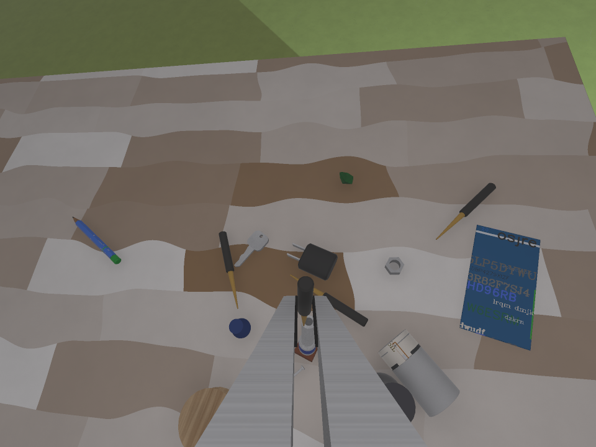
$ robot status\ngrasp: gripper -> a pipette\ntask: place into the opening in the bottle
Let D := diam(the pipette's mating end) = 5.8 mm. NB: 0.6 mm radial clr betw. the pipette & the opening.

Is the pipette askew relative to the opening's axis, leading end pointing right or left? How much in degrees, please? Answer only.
left, 1°

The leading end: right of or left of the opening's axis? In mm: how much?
left, 3.8 mm

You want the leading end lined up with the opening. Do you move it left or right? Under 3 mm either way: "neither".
right

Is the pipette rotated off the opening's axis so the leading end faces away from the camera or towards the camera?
away

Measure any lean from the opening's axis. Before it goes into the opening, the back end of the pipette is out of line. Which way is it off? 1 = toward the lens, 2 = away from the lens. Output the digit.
1

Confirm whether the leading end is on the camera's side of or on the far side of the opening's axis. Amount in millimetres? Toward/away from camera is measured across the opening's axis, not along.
camera's side, 8.0 mm

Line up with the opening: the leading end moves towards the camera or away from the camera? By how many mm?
away, 8.0 mm

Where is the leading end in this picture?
(303, 325)

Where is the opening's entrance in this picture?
(308, 321)

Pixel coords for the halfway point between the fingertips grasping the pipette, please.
(304, 298)

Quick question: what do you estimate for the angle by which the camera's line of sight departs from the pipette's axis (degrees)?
14°

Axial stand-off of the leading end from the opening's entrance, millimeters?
11.6 mm

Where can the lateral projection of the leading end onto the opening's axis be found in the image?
(308, 315)

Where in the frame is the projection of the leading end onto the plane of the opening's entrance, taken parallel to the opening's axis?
(303, 331)
